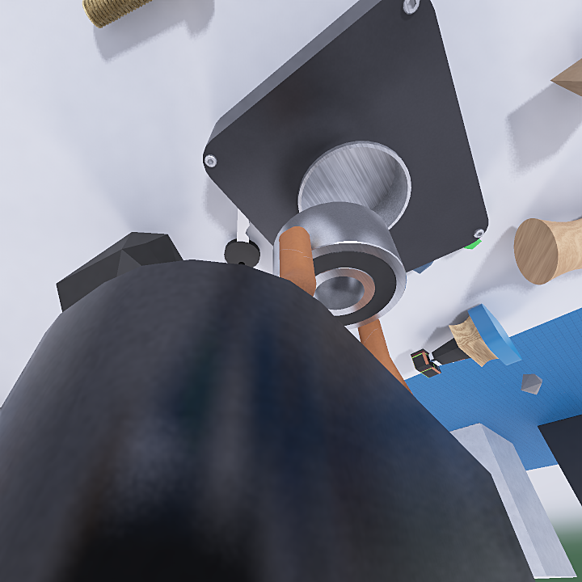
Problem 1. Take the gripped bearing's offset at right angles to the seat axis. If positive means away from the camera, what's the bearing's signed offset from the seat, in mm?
+2.2 mm
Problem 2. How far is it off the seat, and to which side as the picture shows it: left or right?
13.4 mm to the left
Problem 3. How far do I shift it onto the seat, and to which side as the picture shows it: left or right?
13.4 mm to the right
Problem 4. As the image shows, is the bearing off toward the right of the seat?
No
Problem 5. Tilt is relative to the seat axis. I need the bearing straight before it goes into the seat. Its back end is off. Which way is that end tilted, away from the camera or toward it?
Away from the camera.
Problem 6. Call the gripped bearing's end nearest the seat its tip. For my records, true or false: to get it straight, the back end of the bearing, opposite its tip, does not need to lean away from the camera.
True
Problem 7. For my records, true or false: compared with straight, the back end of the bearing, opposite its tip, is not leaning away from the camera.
False
